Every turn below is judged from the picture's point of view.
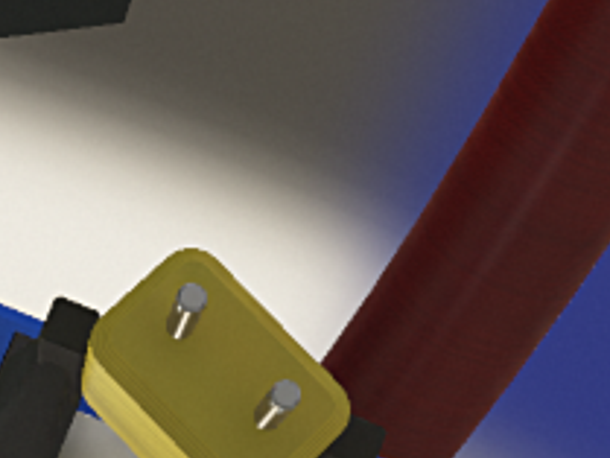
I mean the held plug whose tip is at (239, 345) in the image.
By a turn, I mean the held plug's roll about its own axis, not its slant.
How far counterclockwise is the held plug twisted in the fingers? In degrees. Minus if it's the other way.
-25
